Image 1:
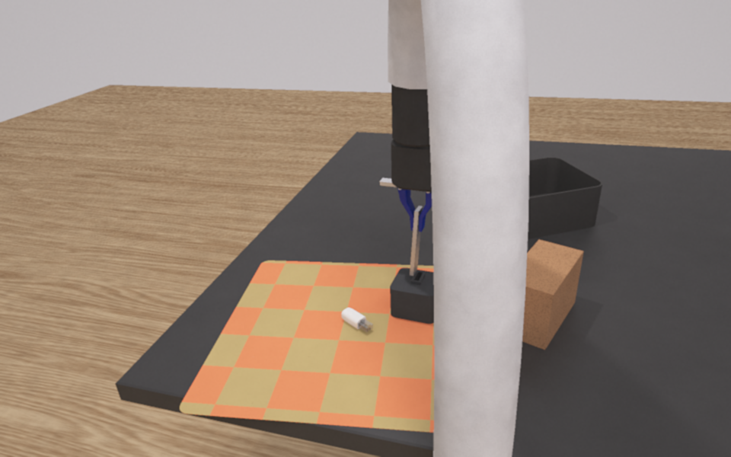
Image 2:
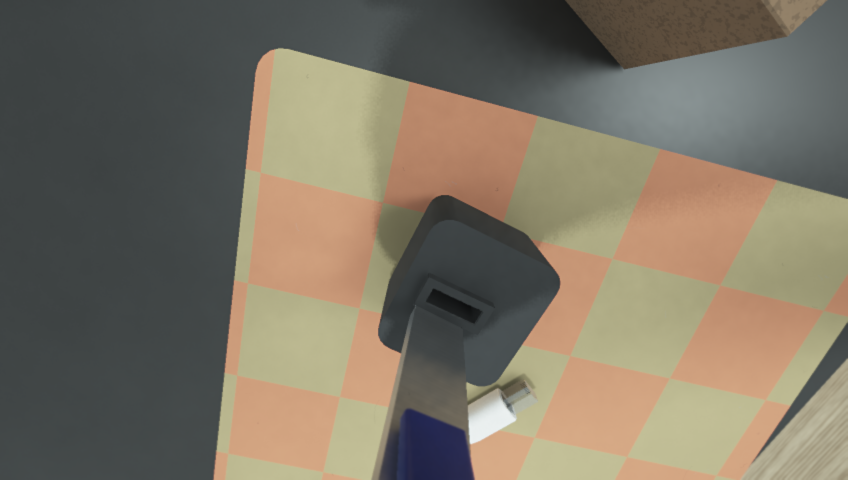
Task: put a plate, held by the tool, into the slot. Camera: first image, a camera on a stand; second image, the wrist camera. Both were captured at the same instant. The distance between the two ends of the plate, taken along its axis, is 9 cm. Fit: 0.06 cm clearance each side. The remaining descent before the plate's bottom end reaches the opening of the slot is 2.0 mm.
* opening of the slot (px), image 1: (418, 275)
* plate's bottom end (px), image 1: (413, 272)
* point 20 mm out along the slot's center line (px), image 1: (418, 262)
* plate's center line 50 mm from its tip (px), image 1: (416, 237)
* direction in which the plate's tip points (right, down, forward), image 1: [-0.03, 0.91, 0.41]
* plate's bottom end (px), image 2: (436, 322)
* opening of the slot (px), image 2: (454, 307)
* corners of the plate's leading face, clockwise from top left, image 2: (415, 304), (462, 328), (456, 339), (410, 315)
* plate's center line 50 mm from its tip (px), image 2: (429, 409)
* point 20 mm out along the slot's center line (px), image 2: (457, 336)
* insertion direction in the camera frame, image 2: [0.01, -0.32, 0.95]
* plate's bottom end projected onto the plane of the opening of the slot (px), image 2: (436, 319)
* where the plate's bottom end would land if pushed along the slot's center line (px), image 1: (413, 273)
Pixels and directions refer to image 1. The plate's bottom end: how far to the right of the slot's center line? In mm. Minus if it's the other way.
-7
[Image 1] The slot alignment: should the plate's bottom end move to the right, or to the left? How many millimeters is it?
right, 7 mm
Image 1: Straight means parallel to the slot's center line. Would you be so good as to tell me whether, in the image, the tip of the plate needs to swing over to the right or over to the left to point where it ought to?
It needs to swing 4.1° over to the right.
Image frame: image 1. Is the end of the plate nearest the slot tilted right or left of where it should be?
left
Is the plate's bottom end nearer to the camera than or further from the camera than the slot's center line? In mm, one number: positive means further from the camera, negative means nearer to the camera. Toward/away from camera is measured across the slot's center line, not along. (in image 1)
+6
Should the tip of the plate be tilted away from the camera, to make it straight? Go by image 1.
Yes
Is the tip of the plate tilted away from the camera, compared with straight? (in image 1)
No
